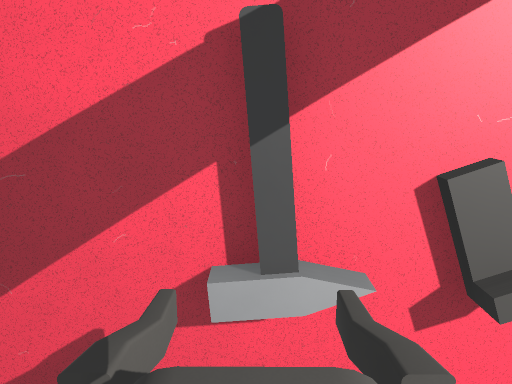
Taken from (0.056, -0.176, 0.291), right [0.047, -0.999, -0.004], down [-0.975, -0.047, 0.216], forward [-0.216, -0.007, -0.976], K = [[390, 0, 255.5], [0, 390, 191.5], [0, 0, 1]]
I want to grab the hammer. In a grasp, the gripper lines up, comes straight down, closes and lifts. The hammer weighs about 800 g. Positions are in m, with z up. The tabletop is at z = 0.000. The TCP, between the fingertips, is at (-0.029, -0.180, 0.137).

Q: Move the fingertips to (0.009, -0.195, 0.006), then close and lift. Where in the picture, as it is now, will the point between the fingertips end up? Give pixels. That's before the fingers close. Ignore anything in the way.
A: (279, 170)

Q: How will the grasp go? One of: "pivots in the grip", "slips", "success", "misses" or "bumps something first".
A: pivots in the grip

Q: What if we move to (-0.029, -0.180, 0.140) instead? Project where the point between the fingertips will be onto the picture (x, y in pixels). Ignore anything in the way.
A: (256, 310)

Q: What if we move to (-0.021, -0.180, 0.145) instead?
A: (257, 299)

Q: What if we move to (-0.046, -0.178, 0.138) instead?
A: (251, 343)

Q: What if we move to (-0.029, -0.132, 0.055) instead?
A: (181, 238)
